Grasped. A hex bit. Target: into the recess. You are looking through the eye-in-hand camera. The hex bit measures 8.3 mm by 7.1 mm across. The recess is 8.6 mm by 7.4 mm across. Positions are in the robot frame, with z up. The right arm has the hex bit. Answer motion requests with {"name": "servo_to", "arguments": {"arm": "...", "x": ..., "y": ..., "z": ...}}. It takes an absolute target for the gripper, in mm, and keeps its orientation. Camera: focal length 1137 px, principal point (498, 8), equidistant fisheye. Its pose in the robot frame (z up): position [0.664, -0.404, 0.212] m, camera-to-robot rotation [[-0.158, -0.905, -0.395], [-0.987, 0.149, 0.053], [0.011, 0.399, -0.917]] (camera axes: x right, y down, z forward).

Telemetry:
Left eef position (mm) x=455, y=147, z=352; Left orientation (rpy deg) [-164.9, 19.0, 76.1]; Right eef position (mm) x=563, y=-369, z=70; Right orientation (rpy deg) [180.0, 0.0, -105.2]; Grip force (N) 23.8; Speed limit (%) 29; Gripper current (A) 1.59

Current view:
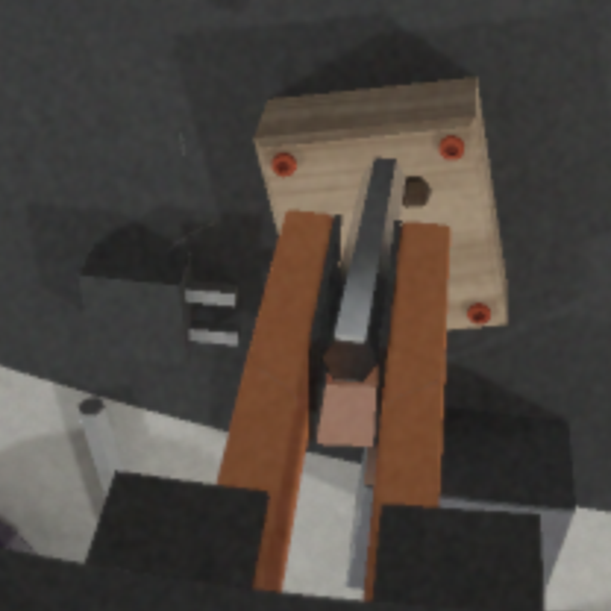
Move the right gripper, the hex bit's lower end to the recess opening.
{"name": "servo_to", "arguments": {"arm": "right", "x": 552, "y": -372, "z": 61}}

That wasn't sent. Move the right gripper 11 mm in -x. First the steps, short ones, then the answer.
Now at x=563, y=-369, z=70
Move by x=-11, y=0, z=0
x: 563 - 11 = 552
y: -369 + 0 = -369
z: 70 + 0 = 70
Answer: {"name": "servo_to", "arguments": {"arm": "right", "x": 552, "y": -369, "z": 70}}
